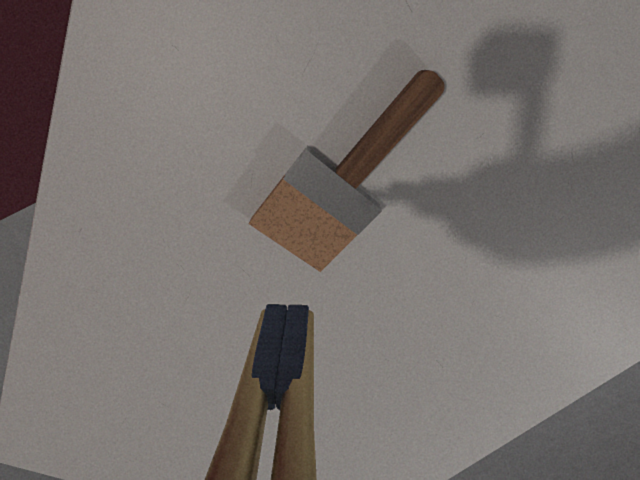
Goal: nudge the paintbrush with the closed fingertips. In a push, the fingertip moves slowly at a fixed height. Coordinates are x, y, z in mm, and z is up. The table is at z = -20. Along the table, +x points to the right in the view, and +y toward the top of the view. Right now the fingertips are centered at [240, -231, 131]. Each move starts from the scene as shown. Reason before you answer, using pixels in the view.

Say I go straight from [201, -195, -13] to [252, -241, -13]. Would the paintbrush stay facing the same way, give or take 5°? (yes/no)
Center of mass: [334, 190]
Path: [247, 118] to [325, 185]
Looking along the push, its line passes 1 mm right of the center of mass.
That leaves almost no lever to turn it.
Answer: yes

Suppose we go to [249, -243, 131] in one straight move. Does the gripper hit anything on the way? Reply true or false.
Path of the gripper's tip: [287, 313] to [316, 341]
Height above the table: 151 mm to 151 mm
Nothing is in the way.
Answer: false

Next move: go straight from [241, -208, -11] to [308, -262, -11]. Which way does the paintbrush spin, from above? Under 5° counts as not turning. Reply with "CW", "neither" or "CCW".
Center of mass: [334, 190]
Path: [309, 138] to [401, 214]
Looking along the push, its line passes 18 mm left of the center of mass.
Pushing on the left turns it clockwise.
Answer: CW

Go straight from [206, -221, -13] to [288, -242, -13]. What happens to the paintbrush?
Center of mass: [334, 190]
Path: [258, 157] to [375, 187]
Looking along the push, its line passes 10 mm left of the center of mass.
Pushing on the left turns it clockwise.
Answer: It slides, and turns clockwise by about 40° (seen from above).

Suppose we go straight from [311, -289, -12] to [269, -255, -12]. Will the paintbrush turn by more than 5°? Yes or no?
Center of mass: [334, 190]
Path: [400, 244] to [348, 204]
Looking along the push, its line passes 1 mm left of the center of mass.
That leaves almost no lever to turn it.
Answer: No
